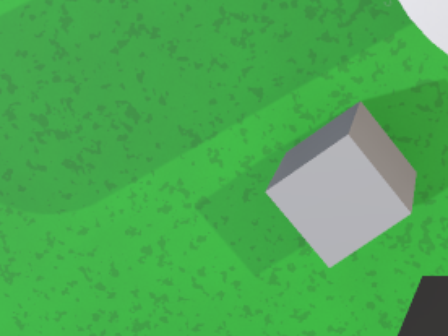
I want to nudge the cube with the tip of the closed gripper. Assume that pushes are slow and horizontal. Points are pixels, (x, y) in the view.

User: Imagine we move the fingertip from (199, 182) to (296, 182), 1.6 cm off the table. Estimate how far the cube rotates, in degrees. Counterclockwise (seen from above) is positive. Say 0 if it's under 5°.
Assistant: -7
